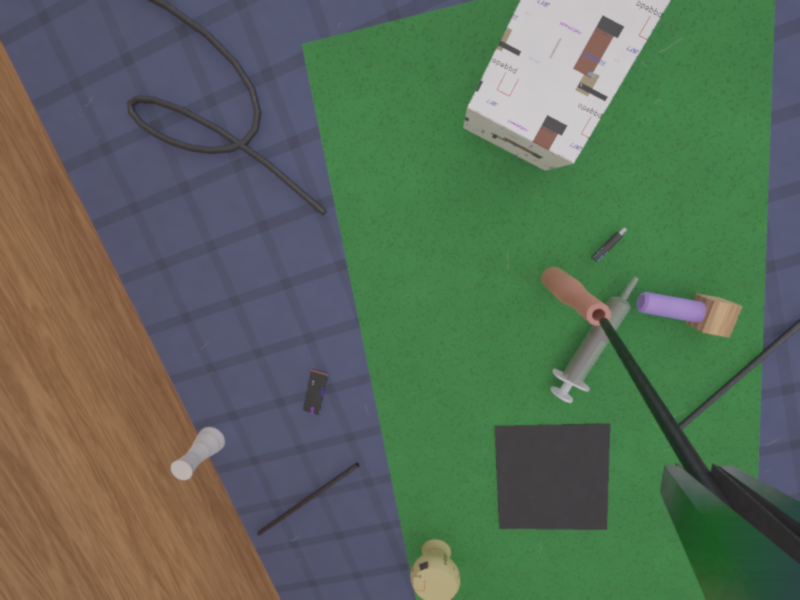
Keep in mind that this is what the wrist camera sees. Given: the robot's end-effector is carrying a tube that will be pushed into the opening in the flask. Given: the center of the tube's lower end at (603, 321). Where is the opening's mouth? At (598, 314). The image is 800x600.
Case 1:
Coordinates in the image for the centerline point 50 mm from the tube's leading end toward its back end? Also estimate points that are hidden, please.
(625, 356)

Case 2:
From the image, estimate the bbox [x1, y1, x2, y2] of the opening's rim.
[591, 308, 605, 321]

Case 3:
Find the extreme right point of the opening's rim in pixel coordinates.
(605, 315)

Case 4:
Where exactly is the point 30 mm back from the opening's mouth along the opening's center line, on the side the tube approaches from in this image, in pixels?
(620, 332)

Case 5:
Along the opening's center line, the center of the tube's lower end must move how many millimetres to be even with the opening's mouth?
12.8 mm

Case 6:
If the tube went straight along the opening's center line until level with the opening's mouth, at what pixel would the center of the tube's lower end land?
(595, 314)

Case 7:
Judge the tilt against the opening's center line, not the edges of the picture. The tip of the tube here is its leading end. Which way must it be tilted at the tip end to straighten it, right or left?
left

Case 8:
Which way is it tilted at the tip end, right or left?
right
